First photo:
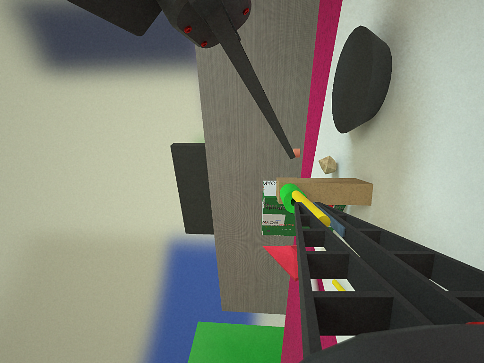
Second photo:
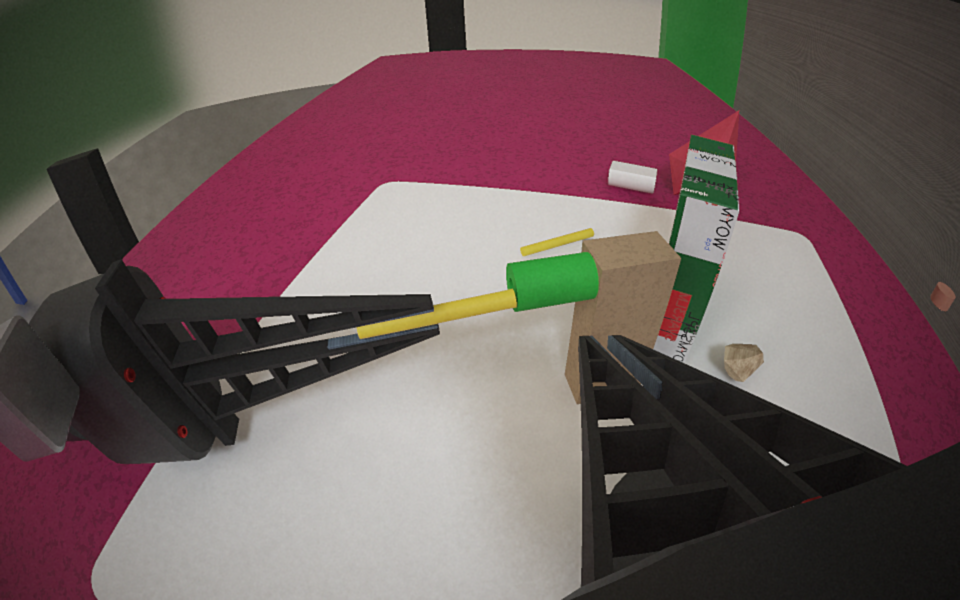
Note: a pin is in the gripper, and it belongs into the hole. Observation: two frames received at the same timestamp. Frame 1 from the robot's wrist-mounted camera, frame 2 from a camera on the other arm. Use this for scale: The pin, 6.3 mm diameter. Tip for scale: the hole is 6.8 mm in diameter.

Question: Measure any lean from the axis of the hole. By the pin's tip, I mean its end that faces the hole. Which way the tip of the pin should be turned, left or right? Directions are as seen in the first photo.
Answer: It should be turned to the right.
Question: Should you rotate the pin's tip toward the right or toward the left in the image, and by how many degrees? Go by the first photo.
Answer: Toward the right, 4°
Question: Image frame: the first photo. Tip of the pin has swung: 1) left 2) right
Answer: 1
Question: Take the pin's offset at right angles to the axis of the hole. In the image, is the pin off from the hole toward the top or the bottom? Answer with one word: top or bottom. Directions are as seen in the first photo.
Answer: top
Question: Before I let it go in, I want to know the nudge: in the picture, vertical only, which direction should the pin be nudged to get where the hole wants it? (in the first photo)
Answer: Down
